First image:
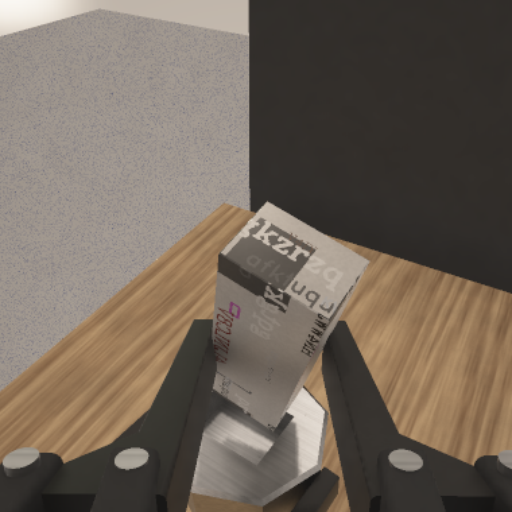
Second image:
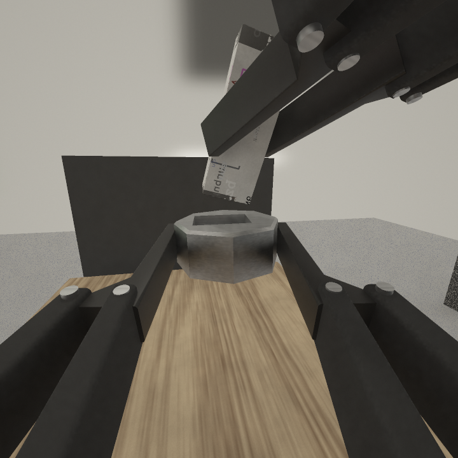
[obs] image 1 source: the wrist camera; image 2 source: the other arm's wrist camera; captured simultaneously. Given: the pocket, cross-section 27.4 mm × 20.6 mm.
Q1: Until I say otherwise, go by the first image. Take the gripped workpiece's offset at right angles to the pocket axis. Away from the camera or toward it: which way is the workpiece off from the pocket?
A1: away

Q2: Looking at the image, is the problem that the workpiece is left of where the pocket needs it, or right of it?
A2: It's right of it.

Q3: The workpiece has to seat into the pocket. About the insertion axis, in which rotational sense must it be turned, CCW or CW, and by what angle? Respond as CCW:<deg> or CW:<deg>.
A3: CW:3

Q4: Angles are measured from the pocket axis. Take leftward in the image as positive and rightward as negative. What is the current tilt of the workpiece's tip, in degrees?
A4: 7°

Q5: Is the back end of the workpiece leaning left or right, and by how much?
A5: Right, 7°

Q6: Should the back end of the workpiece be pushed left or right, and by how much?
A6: Left, 7°

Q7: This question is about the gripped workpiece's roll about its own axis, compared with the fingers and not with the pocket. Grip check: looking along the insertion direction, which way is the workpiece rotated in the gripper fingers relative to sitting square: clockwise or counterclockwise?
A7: Clockwise

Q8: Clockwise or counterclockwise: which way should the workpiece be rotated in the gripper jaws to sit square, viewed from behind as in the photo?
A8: Counterclockwise

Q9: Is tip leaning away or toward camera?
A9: away

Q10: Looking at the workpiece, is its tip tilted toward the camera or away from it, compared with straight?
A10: away

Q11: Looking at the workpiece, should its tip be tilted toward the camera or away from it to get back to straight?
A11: toward
